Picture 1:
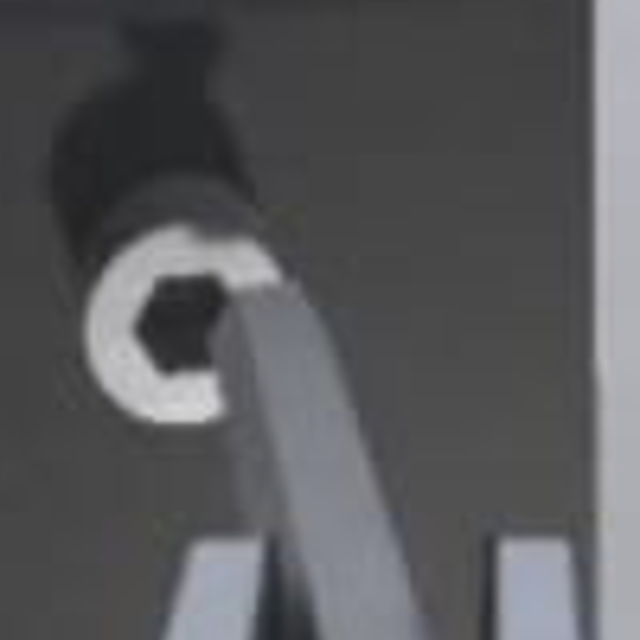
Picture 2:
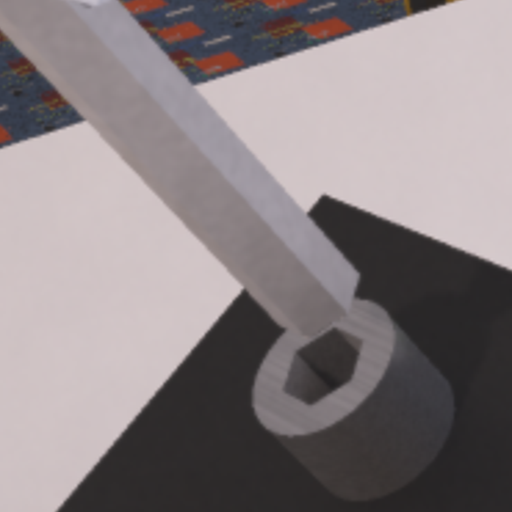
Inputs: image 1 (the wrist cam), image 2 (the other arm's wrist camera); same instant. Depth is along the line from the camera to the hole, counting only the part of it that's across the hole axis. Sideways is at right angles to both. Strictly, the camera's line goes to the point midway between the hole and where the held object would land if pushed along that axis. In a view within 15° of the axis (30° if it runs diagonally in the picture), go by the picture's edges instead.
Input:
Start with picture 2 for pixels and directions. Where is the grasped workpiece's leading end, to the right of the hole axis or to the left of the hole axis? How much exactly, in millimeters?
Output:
3.3 mm right

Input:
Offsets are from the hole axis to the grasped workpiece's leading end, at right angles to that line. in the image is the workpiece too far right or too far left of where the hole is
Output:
too far right

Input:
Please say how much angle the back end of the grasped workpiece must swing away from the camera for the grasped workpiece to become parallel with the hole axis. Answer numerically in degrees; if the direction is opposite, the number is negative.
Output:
0

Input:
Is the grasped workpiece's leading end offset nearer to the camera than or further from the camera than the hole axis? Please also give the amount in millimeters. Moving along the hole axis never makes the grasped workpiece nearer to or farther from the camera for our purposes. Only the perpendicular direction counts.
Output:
3.7 mm nearer

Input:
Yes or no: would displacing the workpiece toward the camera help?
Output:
No

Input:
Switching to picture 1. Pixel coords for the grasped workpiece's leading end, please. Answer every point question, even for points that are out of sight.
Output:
[266, 330]

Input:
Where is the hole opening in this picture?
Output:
[188, 324]

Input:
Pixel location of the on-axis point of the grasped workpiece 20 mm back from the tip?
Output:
[304, 477]

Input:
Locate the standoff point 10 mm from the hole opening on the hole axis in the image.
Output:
[200, 388]

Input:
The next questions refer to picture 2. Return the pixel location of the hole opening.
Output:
[322, 365]

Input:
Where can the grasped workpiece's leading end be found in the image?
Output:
[322, 303]

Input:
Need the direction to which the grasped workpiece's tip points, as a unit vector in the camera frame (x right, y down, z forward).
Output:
[0.44, 0.65, 0.62]

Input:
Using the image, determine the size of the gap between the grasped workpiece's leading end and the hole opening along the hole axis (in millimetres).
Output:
7.8

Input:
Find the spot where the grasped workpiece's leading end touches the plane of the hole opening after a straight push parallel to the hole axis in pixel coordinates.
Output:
[373, 359]

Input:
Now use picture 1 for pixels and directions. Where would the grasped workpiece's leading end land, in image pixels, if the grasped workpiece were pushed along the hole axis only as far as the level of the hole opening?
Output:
[254, 283]
